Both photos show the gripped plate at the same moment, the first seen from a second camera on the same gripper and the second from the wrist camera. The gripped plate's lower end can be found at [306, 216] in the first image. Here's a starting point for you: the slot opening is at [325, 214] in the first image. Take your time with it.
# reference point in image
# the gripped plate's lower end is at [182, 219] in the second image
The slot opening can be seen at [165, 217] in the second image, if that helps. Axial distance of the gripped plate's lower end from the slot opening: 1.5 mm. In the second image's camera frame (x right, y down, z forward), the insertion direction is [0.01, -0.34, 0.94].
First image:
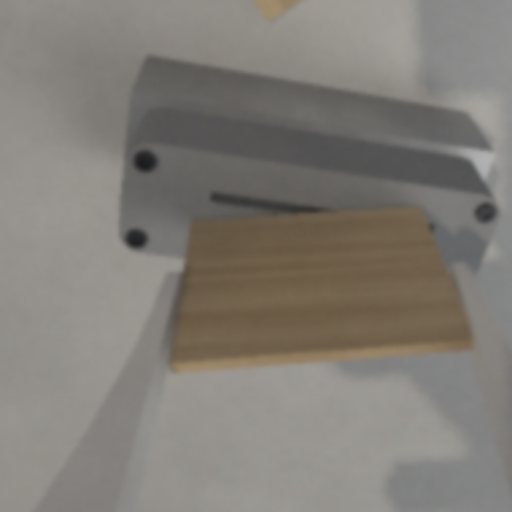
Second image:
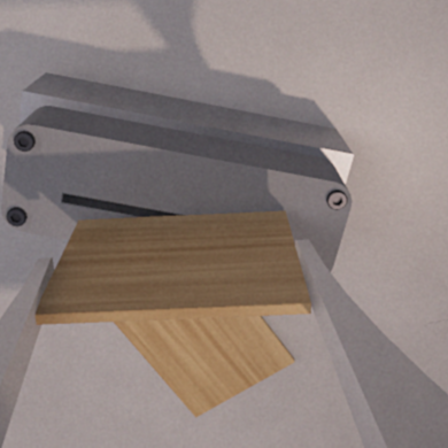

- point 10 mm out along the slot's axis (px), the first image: [328, 233]
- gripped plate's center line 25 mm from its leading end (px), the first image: [313, 269]
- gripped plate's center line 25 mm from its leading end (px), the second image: [178, 255]
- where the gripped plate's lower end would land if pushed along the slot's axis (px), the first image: [306, 214]

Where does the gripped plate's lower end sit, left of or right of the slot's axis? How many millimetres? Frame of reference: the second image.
6 mm right

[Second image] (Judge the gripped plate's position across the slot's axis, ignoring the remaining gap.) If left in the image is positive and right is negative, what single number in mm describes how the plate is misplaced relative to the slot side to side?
-6 mm
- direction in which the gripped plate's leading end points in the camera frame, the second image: [0.01, -0.34, 0.94]
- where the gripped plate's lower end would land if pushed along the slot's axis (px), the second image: [182, 217]
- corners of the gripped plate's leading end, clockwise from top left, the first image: [190, 220], [420, 205], [419, 213], [191, 228]
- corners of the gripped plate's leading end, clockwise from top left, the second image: [78, 219], [285, 210], [285, 219], [79, 228]

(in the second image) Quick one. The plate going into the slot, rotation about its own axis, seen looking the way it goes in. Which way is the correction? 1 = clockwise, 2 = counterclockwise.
1

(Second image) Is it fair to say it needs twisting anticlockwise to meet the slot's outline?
No
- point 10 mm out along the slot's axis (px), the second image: [162, 230]

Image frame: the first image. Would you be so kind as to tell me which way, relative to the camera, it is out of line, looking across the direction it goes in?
Toward the camera
